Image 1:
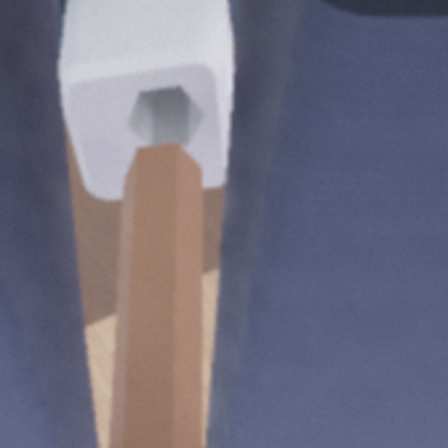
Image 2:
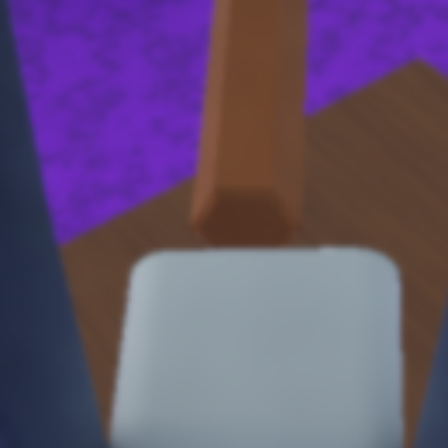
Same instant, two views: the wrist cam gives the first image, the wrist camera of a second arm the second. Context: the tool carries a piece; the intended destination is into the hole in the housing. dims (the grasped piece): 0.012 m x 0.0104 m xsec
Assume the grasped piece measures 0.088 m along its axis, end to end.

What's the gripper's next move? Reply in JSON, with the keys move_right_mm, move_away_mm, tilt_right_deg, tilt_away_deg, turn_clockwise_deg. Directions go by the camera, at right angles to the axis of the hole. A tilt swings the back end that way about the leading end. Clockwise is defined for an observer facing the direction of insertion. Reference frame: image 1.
{"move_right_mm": 0.1, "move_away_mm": 0.0, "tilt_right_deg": 0, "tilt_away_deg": -1, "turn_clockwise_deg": 0}
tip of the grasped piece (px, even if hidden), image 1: x=162, y=170
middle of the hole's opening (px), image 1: x=165, y=119
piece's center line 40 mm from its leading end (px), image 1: x=156, y=393
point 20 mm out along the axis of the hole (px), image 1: x=162, y=214
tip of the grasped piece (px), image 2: x=245, y=230
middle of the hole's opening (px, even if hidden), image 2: x=239, y=310
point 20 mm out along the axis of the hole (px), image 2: x=248, y=171
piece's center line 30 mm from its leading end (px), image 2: x=257, y=50
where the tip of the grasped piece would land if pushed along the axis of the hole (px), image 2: x=240, y=310
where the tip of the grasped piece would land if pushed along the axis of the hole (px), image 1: x=164, y=119
